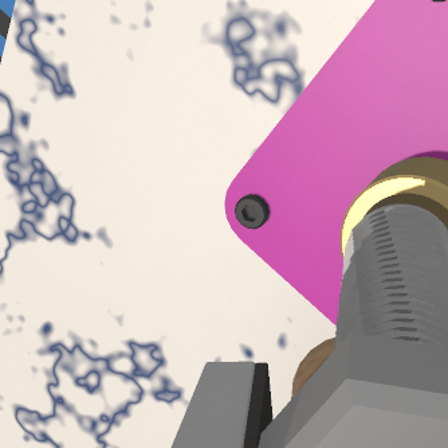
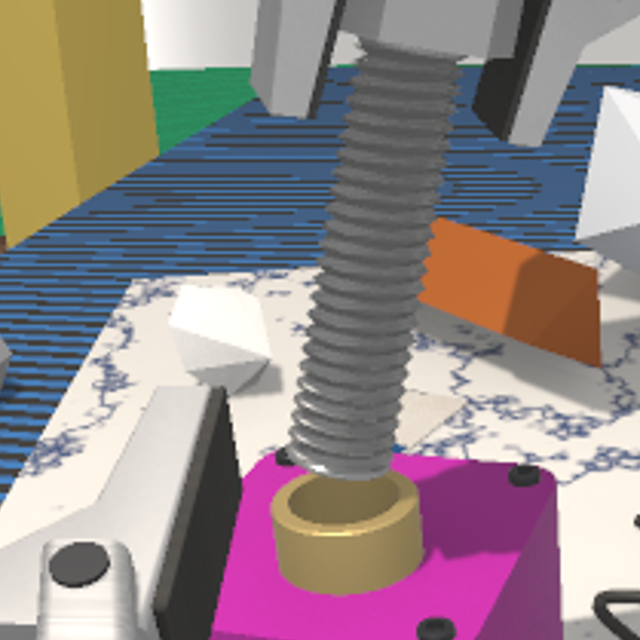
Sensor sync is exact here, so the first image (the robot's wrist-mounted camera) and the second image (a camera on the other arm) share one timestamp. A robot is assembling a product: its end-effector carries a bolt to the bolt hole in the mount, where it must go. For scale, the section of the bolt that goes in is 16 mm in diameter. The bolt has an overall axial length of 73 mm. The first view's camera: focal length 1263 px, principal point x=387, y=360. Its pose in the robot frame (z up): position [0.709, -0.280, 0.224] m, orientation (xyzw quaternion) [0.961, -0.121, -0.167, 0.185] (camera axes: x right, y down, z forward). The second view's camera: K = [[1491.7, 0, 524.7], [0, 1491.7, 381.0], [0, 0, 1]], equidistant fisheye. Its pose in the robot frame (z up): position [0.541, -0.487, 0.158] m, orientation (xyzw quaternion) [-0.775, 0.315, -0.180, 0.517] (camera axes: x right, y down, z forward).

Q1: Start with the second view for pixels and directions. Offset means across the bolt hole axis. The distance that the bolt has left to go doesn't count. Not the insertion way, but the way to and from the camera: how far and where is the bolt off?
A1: 1 mm too far from the camera

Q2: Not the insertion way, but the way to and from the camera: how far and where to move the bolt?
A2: 1 mm closer to the camera

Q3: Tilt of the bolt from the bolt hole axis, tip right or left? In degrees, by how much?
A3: 15° left

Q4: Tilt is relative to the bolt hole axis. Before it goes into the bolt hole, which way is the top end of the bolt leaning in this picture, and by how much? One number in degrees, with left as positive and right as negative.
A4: -15°

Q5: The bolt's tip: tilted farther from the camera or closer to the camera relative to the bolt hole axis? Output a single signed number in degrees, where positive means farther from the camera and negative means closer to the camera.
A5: -5

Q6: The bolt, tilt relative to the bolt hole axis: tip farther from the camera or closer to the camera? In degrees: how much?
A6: 5° closer

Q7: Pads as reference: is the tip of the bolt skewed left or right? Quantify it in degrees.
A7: 0°

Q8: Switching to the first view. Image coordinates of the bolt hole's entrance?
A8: x=411, y=248

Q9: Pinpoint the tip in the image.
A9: x=400, y=255

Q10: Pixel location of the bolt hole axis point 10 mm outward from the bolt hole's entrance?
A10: x=392, y=272

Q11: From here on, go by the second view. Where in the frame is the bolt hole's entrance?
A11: x=344, y=497

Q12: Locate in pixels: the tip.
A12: x=338, y=461

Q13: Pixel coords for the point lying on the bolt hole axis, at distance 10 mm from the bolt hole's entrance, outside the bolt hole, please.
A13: x=337, y=435

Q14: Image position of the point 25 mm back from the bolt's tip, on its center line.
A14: x=366, y=296

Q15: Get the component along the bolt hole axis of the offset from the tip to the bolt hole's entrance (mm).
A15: 6

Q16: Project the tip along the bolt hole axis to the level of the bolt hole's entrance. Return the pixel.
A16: x=342, y=494

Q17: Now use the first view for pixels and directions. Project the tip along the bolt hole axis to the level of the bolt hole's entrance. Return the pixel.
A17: x=410, y=243

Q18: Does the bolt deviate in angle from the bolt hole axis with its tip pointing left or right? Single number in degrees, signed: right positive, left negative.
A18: -16

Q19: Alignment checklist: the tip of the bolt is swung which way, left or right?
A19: left
